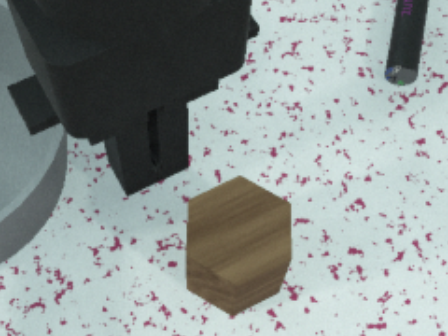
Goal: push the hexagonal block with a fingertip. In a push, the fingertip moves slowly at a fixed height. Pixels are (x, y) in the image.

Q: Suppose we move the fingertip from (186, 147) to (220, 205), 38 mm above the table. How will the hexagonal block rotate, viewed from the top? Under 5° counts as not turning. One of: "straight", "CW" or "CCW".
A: straight
